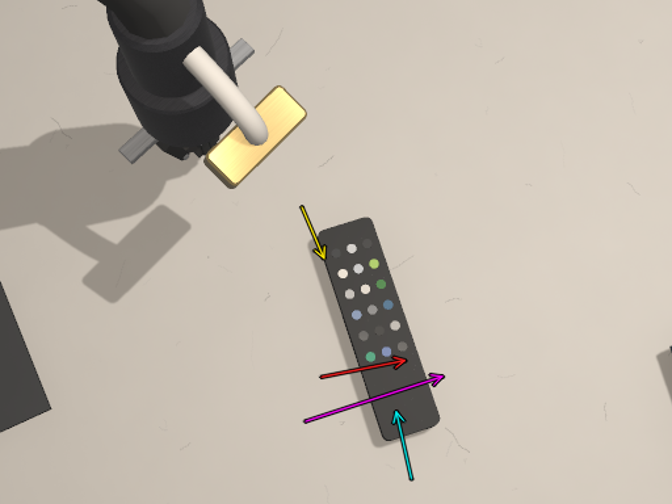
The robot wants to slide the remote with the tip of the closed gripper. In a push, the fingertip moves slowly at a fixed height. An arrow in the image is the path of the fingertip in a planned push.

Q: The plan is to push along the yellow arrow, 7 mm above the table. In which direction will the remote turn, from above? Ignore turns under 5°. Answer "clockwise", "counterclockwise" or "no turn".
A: no turn
